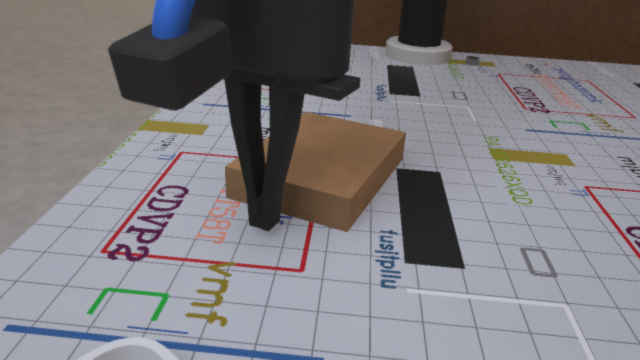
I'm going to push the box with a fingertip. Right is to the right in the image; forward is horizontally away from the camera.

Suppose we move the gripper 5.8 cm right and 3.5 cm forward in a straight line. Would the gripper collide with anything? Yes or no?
Yes
